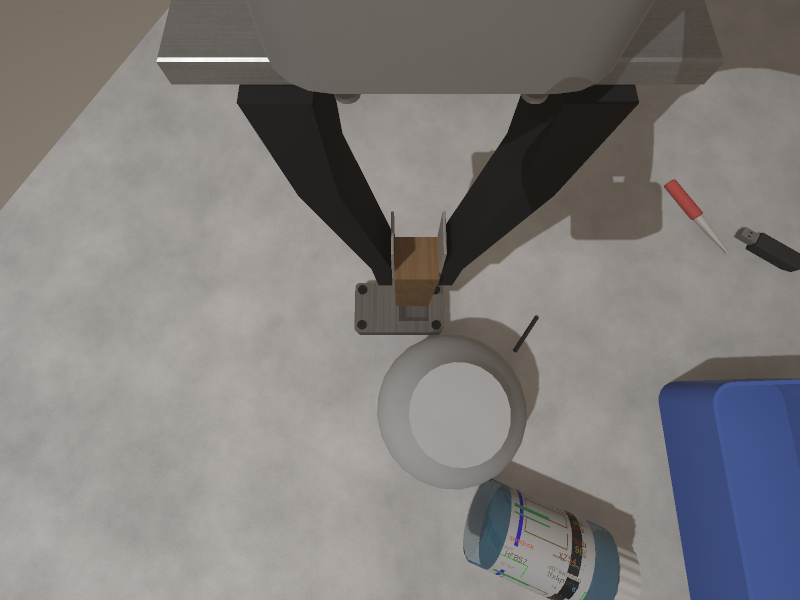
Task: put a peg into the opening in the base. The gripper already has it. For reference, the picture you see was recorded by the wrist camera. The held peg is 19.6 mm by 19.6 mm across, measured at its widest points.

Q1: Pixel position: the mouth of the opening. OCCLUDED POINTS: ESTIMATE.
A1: [413, 306]
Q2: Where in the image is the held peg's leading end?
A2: [412, 290]
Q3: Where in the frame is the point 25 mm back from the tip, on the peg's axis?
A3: [413, 280]
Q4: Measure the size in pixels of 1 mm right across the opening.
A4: 1.4
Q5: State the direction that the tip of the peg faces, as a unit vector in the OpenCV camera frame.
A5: [0.00, 0.20, 0.98]
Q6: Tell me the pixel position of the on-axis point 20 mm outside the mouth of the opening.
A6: [414, 300]
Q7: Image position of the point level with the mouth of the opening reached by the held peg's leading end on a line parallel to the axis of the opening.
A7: [410, 304]
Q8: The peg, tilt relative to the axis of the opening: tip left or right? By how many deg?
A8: 0°
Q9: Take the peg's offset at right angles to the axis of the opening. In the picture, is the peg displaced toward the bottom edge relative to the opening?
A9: No
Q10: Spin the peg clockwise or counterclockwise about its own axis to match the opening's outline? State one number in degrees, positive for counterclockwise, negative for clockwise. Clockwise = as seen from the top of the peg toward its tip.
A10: 0
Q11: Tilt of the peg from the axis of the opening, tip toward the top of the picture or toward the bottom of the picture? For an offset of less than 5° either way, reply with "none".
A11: none
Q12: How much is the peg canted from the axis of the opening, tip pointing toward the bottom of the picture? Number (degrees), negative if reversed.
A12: 0
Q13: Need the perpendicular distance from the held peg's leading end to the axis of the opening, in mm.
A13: 3.0
